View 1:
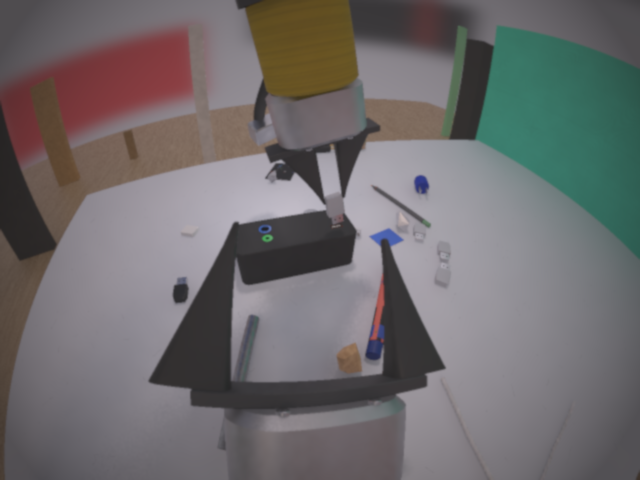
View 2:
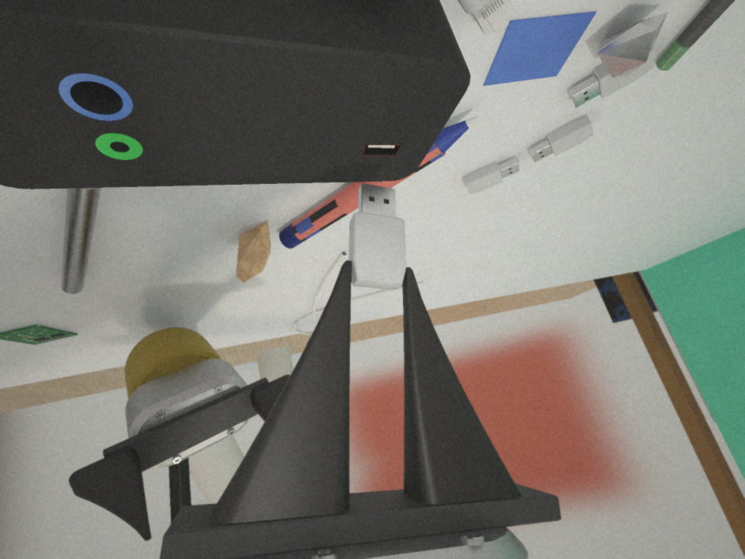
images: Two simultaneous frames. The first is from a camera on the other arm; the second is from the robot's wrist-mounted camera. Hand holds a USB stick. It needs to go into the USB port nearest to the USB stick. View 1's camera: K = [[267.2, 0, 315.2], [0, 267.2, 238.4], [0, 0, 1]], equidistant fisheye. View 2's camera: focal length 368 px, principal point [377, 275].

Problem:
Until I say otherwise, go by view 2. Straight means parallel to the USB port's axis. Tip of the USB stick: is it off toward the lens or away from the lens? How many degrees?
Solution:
Away from the lens, 3°

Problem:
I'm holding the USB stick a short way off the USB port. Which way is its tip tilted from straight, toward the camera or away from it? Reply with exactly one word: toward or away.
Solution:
away

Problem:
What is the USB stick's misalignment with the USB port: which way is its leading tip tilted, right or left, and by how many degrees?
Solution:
Right, 13 degrees

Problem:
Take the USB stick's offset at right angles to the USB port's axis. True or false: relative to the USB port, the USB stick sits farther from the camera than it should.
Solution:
True

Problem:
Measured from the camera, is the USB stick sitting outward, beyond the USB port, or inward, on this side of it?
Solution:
Outward

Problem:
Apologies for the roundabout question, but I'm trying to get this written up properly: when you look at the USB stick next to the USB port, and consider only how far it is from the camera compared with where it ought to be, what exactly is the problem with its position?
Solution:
It's too far from the camera

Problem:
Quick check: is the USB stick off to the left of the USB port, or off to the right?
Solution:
It's off to the left.

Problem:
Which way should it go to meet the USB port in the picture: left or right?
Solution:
Right
